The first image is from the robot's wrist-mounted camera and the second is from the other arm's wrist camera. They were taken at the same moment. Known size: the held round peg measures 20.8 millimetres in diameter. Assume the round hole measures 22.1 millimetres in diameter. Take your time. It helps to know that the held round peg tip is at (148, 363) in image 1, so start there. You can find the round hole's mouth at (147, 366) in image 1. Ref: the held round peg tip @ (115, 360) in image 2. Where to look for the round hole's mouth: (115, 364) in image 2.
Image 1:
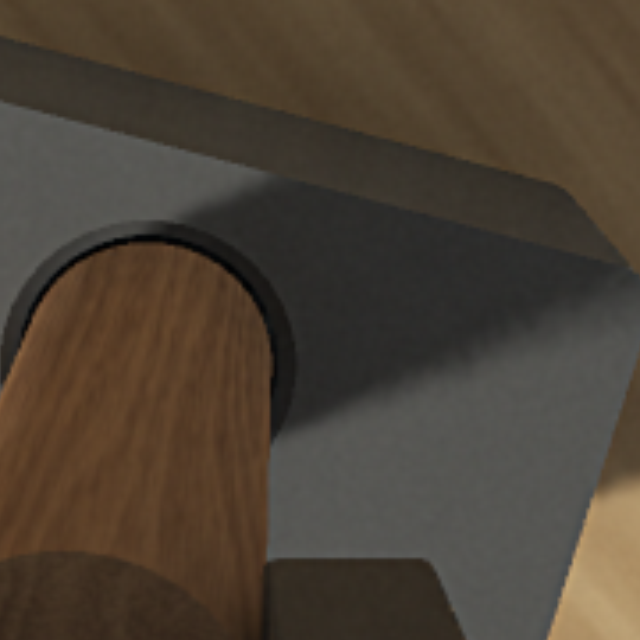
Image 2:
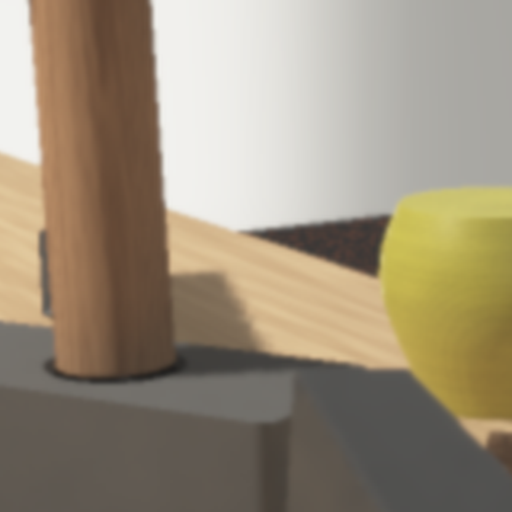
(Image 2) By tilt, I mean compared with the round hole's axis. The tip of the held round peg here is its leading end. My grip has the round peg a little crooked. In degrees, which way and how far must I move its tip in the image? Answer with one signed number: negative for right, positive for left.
2°
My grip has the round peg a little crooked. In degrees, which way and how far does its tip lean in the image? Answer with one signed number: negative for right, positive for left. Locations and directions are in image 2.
-2°
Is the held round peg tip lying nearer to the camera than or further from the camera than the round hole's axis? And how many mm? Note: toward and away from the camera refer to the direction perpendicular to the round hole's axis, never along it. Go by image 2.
further, 0.3 mm
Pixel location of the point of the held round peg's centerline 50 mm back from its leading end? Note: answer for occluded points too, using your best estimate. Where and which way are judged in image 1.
(107, 550)
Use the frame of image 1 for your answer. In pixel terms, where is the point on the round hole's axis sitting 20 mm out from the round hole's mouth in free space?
(144, 428)
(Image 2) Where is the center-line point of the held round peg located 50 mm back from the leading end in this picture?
(95, 74)
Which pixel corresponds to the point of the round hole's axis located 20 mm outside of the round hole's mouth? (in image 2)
(111, 251)
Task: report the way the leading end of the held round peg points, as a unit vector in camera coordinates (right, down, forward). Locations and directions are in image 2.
[0.09, 0.98, 0.17]
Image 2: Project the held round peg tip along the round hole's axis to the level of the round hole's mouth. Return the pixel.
(115, 363)
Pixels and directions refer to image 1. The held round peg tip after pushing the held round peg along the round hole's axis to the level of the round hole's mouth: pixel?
(148, 362)
